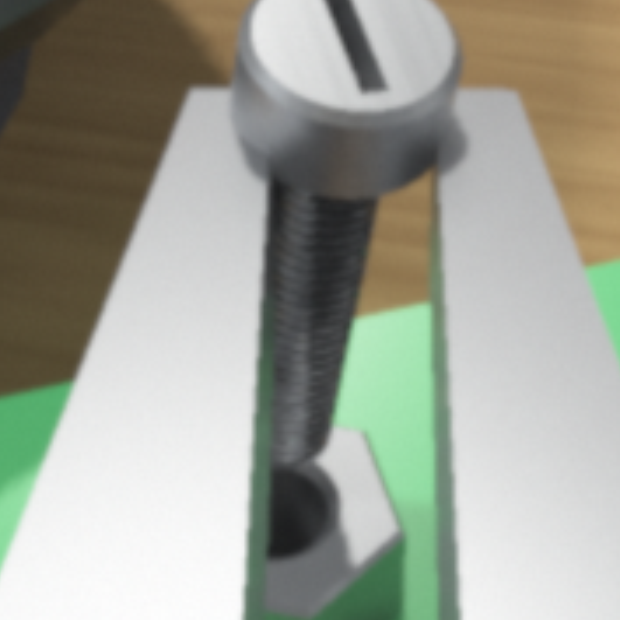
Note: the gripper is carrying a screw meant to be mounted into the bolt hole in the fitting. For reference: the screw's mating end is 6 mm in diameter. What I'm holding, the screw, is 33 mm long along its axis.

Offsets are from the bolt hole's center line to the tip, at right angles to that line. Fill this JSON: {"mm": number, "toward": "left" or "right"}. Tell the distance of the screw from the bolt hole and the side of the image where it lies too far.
{"mm": 0.7, "toward": "right"}
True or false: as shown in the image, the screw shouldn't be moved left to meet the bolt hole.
False
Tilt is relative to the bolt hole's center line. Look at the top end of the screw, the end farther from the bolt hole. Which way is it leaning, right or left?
Right
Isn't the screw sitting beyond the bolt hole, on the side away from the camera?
Yes
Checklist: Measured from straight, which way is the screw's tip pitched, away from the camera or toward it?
The tip is pitched 2° away from the camera.
